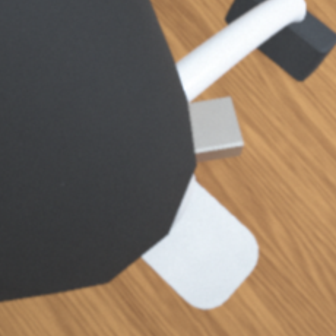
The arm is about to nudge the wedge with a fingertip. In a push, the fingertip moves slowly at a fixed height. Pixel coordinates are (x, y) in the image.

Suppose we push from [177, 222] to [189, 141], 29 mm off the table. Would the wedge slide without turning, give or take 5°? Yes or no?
No
